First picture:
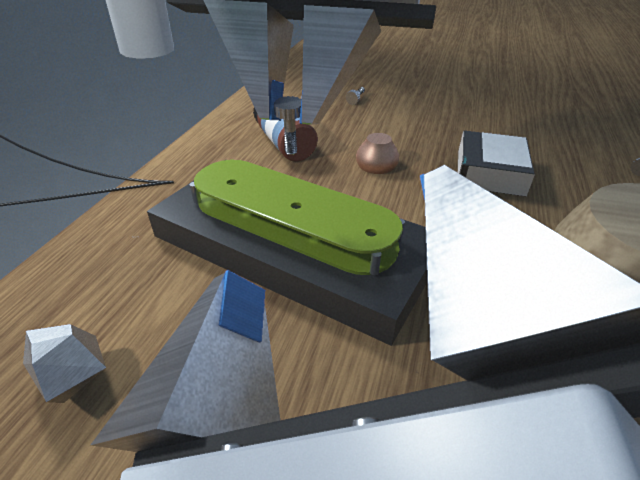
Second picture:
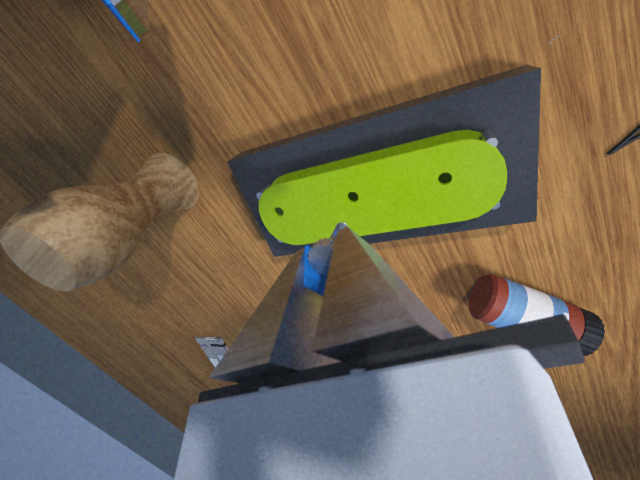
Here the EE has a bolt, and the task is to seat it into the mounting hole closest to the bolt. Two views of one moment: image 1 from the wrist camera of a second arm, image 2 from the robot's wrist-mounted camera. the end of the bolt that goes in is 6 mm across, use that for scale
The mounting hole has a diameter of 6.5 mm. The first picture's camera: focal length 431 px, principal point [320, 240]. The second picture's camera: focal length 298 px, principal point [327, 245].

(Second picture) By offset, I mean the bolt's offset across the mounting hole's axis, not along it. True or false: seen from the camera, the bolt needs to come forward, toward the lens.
False
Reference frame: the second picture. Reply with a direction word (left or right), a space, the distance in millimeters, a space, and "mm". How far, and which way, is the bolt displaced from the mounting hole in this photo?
right 0.9 mm
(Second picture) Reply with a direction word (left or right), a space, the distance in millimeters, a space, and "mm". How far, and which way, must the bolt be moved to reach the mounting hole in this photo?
left 0.9 mm
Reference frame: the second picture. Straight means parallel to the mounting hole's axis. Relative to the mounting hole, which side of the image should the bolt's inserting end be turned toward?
Left
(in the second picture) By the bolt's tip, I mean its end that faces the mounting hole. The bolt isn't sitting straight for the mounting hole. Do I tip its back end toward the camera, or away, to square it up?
Away
